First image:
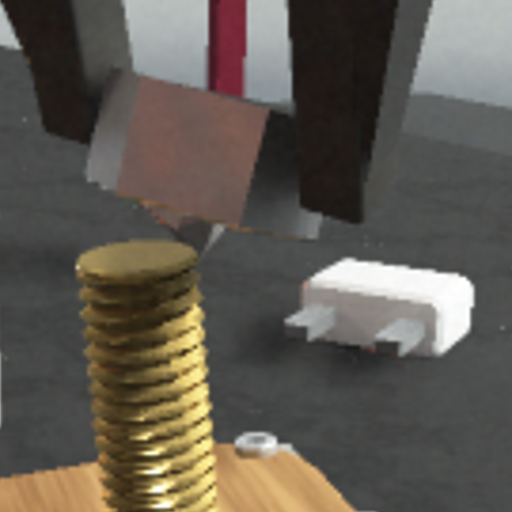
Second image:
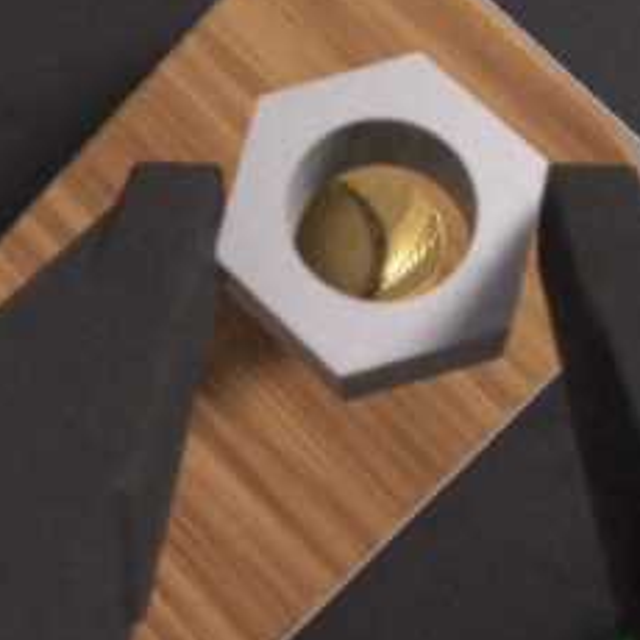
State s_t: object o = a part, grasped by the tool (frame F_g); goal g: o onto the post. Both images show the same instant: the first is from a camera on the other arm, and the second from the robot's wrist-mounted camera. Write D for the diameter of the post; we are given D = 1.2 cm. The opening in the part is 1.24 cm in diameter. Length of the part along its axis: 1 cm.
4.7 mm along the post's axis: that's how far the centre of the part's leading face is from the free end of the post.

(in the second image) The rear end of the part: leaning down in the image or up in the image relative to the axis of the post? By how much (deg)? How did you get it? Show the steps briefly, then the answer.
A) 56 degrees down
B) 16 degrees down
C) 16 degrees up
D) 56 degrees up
Leading end at (381,249)
10 mm back along its center line: (381,209)
If it were straight, that would be at (350,253)
The difference has a component of 44.6 px up in the image
At about 15.66 px/mm, that's 44.6 / 15.66 = 2.8 mm
Its rear end leans asin(2.8 / 10) = 16° that way, so its leading end points down in the image
Answer: C
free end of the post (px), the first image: (136,255)
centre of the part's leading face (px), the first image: (198,210)
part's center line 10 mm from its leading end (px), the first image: (225,100)
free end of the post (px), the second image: (299,251)
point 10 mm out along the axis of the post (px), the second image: (263,256)
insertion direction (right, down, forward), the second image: [0.29, 0.06, 0.96]
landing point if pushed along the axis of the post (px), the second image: (393,248)
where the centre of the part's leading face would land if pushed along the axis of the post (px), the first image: (202,260)
